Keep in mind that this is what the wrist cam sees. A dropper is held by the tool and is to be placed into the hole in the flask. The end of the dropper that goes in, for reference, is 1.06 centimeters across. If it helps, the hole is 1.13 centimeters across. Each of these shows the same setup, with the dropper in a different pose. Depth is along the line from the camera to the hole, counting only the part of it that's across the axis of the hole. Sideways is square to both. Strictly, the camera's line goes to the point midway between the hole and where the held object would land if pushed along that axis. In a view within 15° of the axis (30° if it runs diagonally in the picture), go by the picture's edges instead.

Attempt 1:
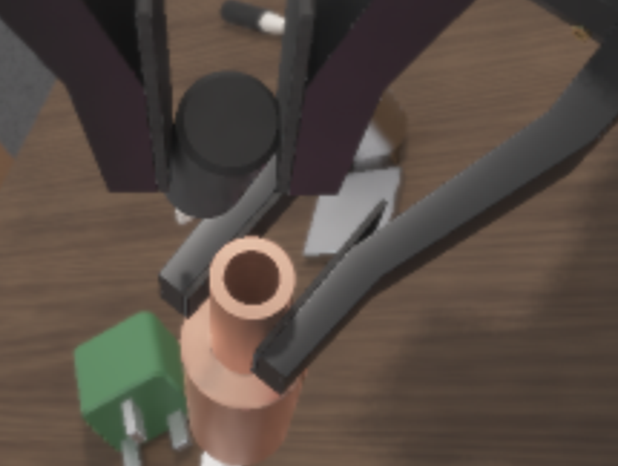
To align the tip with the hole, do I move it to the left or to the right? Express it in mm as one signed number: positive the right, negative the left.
14

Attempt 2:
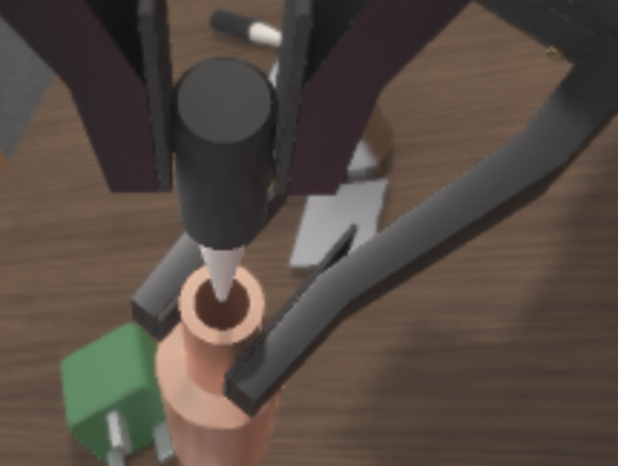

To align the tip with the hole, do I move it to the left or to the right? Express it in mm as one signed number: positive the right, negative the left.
0

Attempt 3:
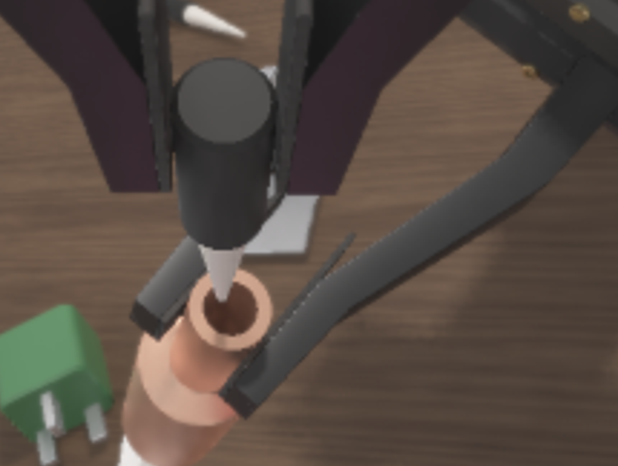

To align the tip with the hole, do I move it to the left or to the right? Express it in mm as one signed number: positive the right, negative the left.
3
